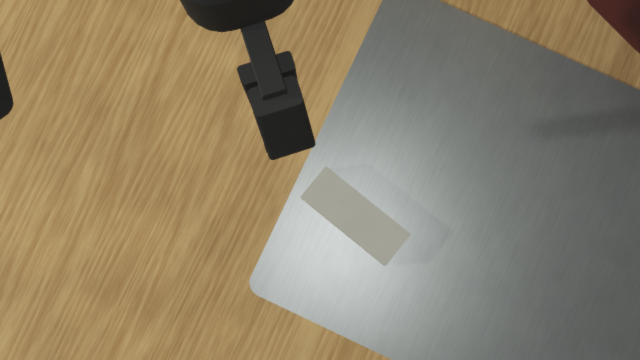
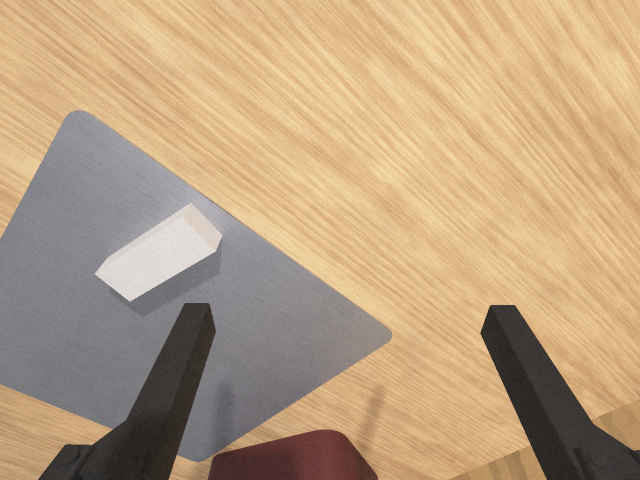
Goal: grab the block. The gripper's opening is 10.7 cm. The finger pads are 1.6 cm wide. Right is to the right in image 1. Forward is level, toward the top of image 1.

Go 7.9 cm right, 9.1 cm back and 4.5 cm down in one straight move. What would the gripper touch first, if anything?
Nothing
